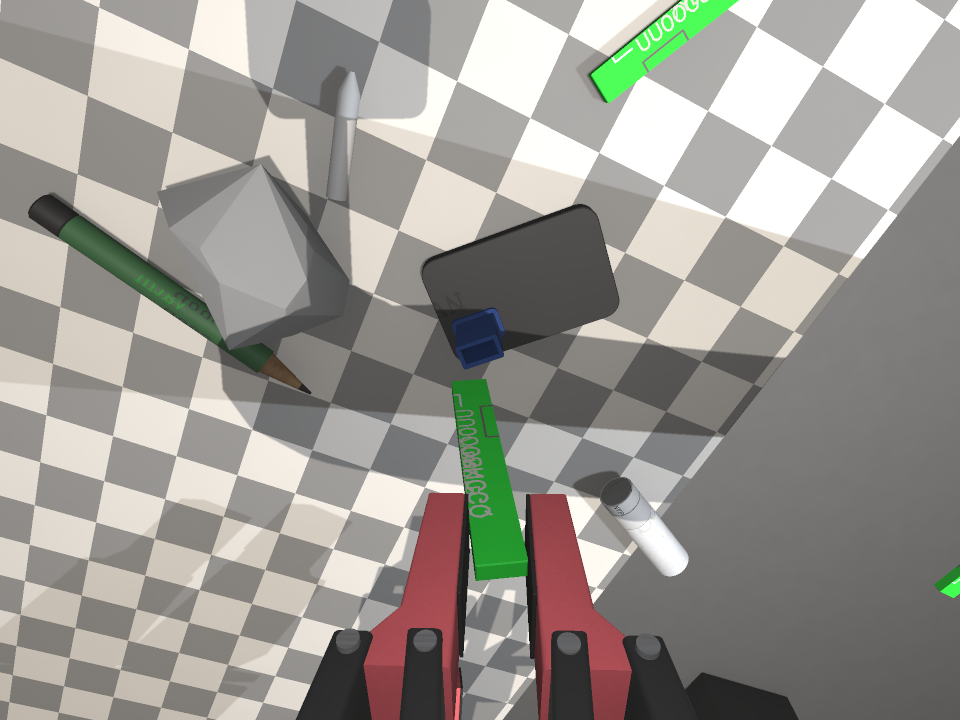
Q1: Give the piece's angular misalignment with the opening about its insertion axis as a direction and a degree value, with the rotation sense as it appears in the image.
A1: clockwise 19 deg
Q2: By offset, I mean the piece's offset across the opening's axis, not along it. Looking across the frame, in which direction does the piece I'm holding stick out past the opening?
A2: To the left.
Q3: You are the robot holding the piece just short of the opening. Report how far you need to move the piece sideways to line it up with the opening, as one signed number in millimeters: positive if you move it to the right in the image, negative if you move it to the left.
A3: +5.1 mm
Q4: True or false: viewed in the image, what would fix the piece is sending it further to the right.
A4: True
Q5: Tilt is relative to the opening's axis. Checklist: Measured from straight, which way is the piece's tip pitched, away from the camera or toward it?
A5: The tip is pitched 2° toward the camera.
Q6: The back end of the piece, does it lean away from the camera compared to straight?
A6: Yes
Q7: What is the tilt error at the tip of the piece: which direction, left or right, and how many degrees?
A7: Left, 5°
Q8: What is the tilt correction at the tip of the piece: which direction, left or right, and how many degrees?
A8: Right, 5°
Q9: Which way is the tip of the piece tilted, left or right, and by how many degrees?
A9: Left, 5 degrees
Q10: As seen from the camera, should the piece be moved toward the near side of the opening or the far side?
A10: far
